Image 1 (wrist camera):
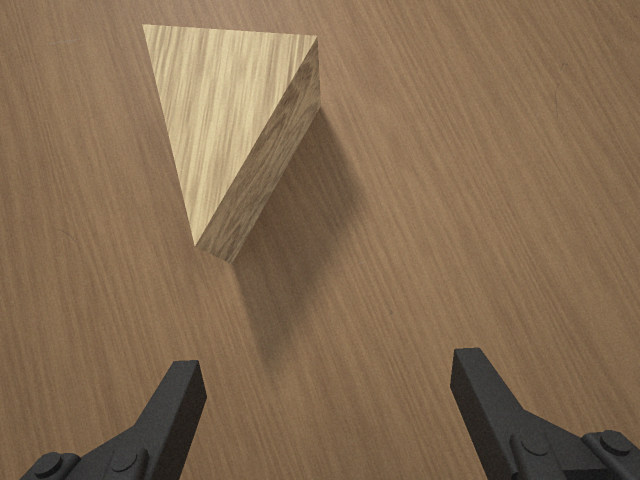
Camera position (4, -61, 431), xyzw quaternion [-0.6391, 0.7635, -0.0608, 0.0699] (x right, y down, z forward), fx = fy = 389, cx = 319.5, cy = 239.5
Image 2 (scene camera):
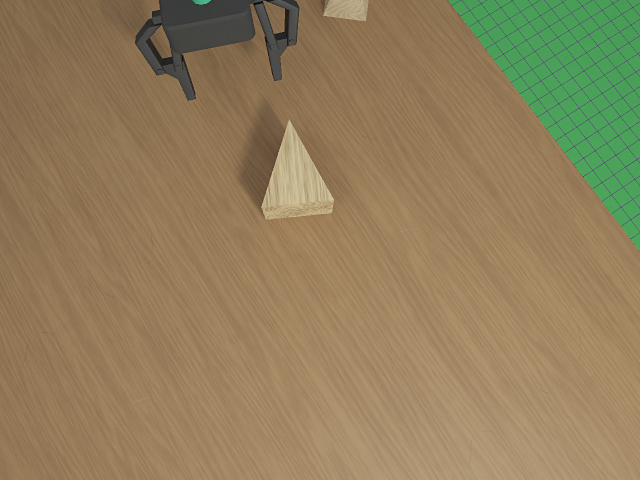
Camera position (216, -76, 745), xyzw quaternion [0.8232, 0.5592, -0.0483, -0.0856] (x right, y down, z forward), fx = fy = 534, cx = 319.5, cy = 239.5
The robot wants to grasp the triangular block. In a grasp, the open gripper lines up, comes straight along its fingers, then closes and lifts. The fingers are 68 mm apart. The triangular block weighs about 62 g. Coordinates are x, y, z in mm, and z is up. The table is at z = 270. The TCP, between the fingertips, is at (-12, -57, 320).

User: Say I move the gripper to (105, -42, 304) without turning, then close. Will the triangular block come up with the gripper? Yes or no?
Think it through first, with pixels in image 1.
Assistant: Open fingertips: (140, 53) and (323, 42)
Their height above the table: 34 mm
Way in: clear.
The fingers overlap it by 19 mm from their tips.
Width at the pads: 59 mm
Once gripped, the pads press on it head-on.
Weight: about 62 g
Center of mass: (235, 128)
The pads can hold that.
Answer: Yes
